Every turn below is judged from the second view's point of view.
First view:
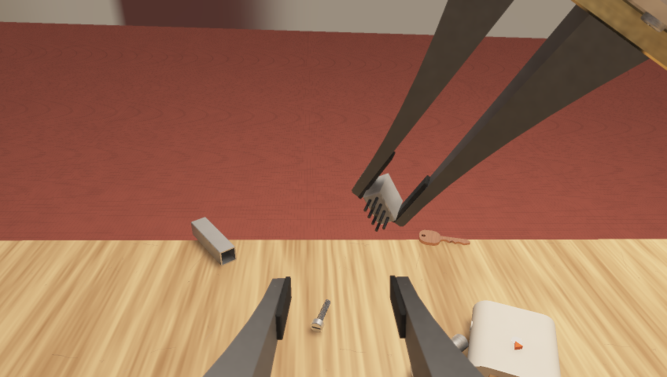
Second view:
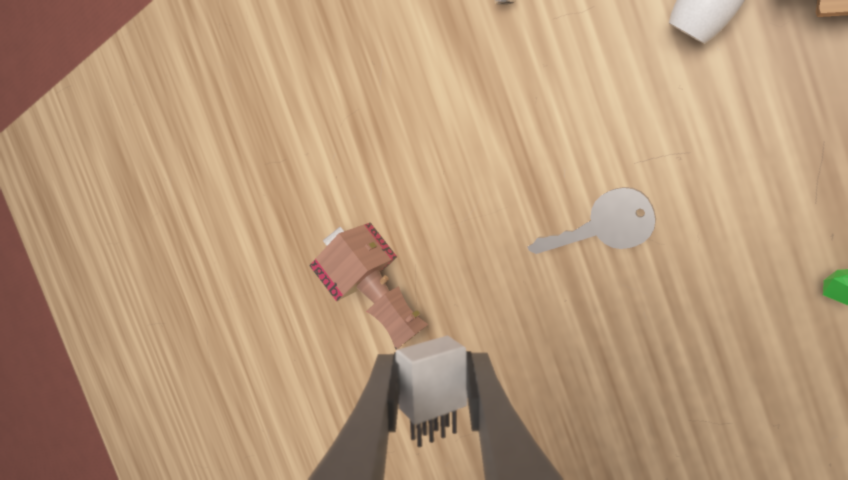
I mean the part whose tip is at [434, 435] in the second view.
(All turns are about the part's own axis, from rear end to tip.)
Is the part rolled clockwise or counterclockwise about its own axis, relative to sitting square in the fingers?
counterclockwise
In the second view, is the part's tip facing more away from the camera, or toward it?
away
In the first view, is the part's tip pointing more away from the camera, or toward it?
toward
